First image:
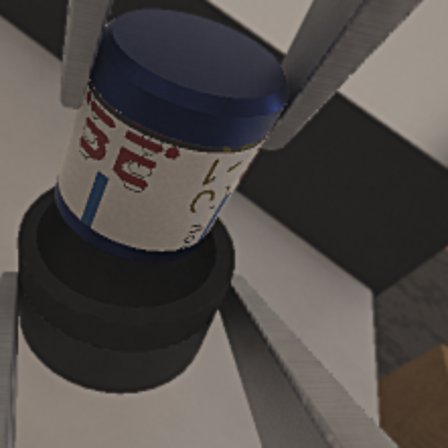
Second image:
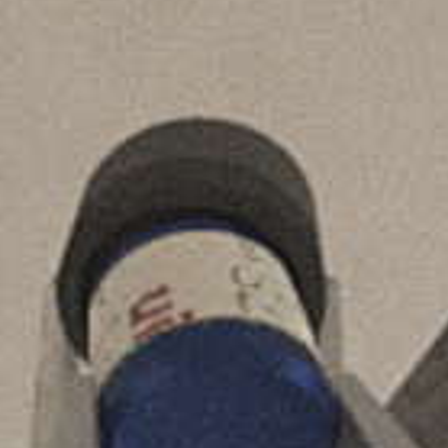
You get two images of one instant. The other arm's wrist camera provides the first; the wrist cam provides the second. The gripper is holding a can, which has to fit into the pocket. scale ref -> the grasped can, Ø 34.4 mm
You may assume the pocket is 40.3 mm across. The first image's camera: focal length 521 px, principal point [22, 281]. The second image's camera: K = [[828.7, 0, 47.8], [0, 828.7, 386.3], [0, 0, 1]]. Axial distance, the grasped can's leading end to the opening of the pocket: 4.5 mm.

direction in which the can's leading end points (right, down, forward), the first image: [-0.17, 0.64, 0.75]
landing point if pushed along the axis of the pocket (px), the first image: [124, 226]
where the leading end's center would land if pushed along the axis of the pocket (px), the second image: [188, 289]
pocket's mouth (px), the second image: [186, 306]
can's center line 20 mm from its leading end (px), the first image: [160, 136]

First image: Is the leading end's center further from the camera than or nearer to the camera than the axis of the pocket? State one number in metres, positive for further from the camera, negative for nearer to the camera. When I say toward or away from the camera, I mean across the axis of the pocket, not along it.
0.0036

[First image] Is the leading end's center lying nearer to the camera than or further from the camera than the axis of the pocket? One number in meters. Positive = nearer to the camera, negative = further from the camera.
-0.0036
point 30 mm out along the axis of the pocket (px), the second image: [175, 415]
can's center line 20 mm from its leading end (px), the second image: [202, 375]
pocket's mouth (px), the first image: [125, 237]
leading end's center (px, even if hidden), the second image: [187, 303]

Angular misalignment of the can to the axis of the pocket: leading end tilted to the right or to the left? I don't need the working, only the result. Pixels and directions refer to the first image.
left
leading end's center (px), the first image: [127, 212]
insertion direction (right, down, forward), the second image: [0.18, -0.63, 0.75]

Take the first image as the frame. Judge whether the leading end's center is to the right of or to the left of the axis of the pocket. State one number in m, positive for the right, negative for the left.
-0.0006
